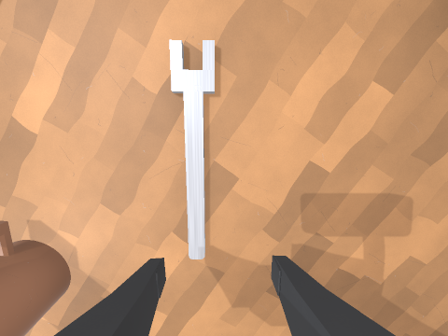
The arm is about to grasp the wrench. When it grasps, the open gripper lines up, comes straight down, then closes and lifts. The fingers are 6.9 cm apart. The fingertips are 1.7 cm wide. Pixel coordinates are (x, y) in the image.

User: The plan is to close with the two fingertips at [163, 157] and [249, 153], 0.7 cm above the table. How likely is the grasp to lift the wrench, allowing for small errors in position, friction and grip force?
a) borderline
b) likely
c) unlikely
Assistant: a
